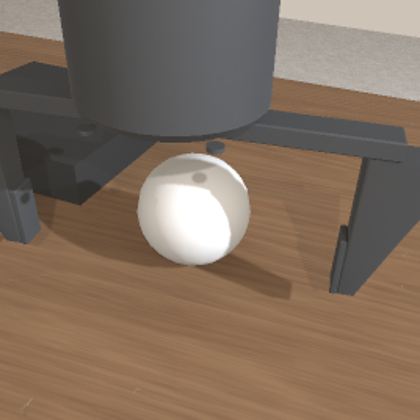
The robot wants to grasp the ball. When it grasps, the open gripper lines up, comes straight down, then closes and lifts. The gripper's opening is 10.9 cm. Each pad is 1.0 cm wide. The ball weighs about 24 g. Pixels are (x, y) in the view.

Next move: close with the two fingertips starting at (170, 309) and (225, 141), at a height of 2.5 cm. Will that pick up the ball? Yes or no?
Yes
